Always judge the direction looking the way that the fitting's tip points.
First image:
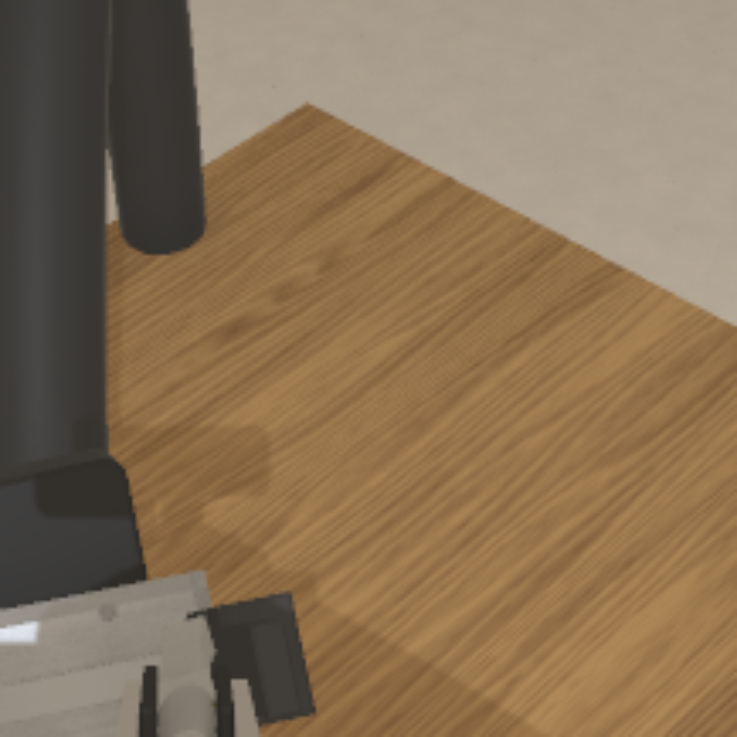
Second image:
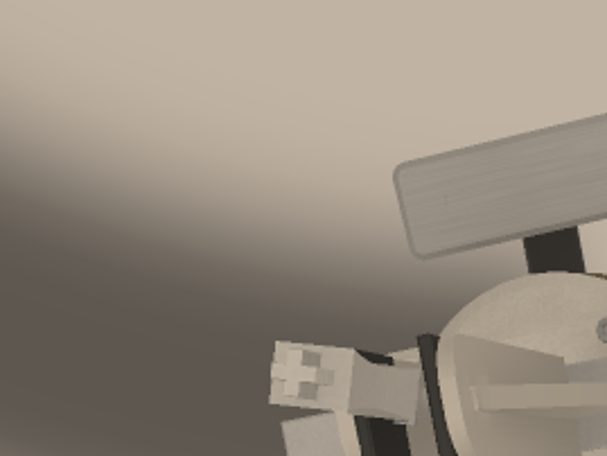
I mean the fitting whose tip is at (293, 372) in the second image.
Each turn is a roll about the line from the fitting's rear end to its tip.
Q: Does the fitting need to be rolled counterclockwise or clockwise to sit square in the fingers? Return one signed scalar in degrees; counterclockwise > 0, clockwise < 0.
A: -17
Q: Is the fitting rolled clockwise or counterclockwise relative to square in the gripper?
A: counterclockwise
